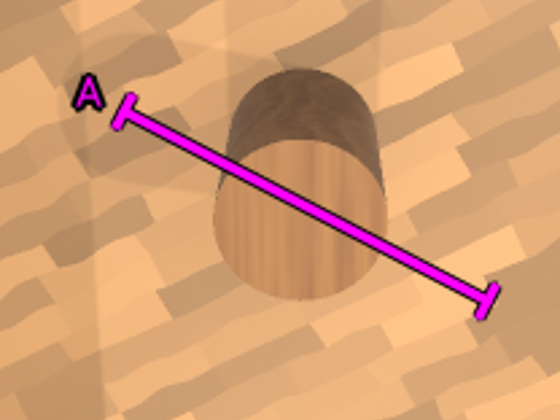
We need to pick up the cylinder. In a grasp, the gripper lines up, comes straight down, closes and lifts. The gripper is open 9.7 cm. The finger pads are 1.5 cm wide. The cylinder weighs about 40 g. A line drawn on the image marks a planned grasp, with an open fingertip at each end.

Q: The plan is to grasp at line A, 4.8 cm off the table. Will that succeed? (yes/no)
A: yes
